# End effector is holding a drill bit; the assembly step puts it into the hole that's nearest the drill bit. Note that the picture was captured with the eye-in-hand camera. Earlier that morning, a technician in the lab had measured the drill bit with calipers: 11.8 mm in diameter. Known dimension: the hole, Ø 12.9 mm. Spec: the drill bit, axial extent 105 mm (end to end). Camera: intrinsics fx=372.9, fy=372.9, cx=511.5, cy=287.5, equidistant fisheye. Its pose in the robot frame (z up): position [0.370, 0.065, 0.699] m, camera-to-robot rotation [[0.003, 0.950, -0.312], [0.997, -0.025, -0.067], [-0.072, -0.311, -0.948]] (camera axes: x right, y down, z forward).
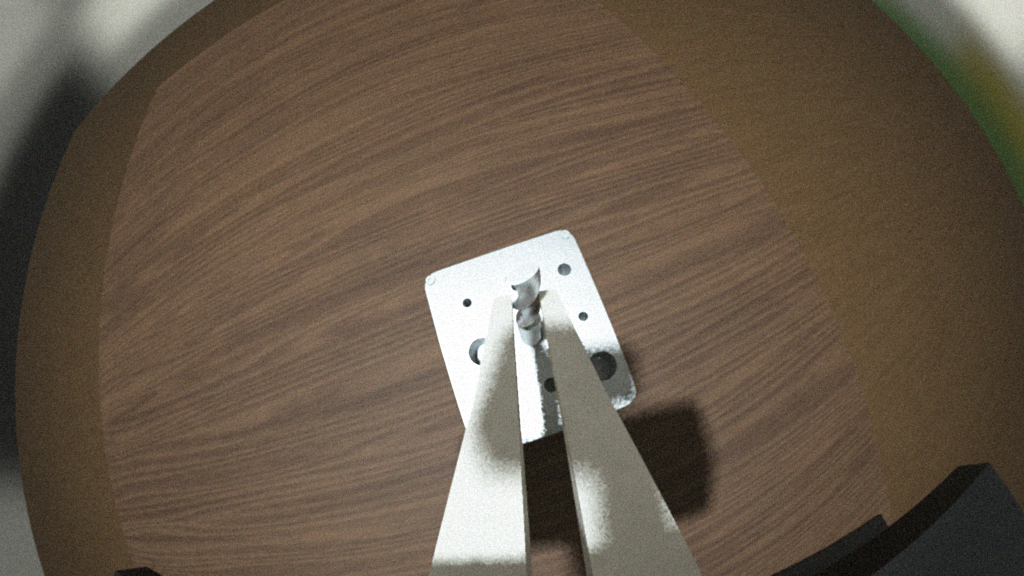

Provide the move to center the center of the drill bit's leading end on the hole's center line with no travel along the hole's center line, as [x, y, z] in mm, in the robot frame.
[-3.6, 1.5, 0.0]
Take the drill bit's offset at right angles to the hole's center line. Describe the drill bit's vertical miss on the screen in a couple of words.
Too far down
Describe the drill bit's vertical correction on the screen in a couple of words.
Move it up
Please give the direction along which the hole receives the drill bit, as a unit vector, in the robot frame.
[0.00, 0.00, -1.00]
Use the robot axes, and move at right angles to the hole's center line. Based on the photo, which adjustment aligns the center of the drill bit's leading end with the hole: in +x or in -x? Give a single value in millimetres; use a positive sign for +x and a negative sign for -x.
-4
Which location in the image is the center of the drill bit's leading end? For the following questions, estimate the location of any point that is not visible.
x=530, y=336
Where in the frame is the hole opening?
x=533, y=334
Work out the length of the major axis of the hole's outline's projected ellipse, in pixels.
21 px
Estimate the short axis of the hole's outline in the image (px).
20 px
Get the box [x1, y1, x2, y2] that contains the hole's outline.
[522, 323, 543, 344]
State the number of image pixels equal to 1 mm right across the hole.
1.6
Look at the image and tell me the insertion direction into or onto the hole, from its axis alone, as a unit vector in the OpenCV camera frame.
[0.07, 0.31, 0.95]
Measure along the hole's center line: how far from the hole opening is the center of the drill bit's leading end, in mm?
Can't tell exactly from nearly end-on: about 0 to 15 mm. A side view would help.
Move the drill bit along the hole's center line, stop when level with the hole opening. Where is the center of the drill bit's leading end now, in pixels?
x=530, y=340
